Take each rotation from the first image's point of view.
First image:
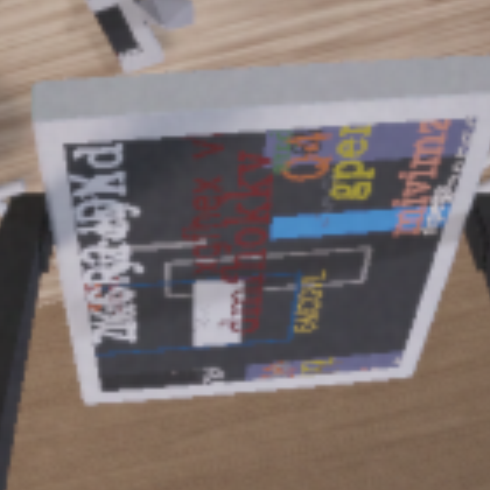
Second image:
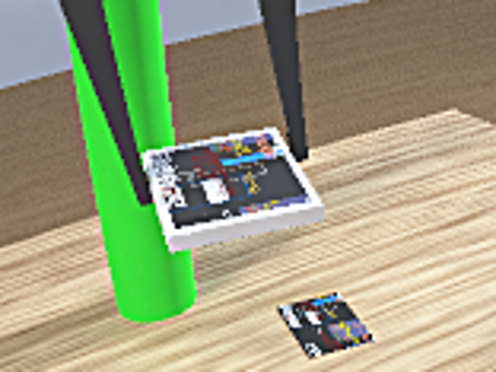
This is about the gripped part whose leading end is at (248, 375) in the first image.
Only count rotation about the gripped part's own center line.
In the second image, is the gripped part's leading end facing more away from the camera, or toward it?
Toward

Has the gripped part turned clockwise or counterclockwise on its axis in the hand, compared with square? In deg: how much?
Counterclockwise, 5 degrees

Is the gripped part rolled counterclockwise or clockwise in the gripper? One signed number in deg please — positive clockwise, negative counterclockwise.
-5
